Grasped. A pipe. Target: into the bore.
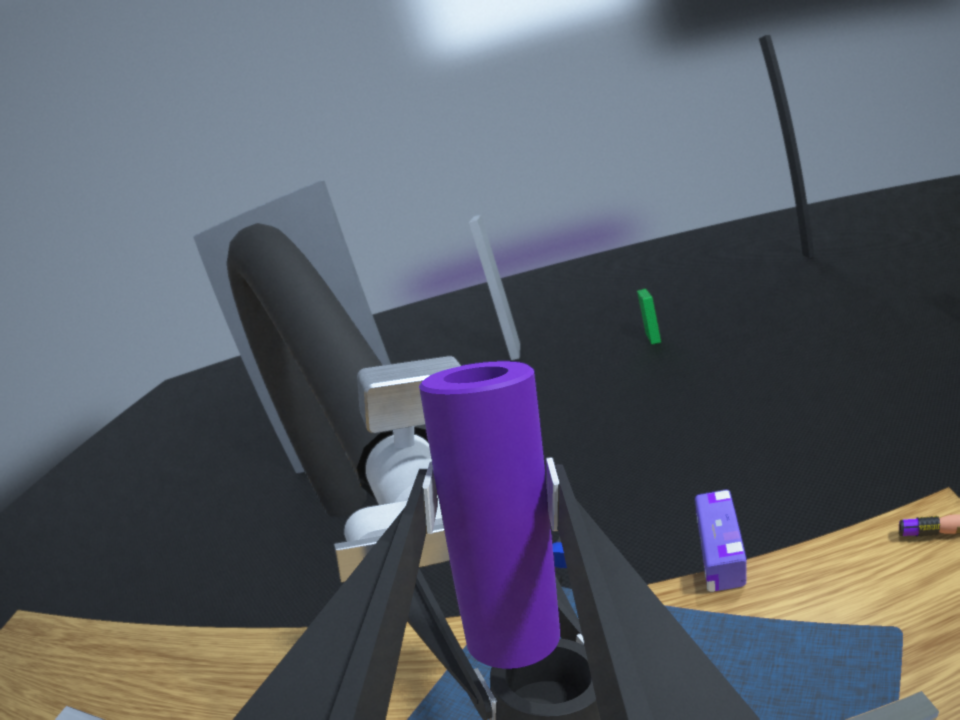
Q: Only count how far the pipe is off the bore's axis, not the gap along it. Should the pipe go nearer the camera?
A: No
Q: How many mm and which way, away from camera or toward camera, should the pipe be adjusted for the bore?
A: 6 mm away from the camera.
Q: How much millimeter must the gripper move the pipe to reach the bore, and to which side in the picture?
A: 14 mm to the right
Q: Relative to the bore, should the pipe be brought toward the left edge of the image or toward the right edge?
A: It should be brought toward the right edge.
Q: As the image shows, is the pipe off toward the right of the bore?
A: No
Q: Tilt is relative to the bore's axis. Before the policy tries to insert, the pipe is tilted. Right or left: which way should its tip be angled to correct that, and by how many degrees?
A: Left, 6 degrees
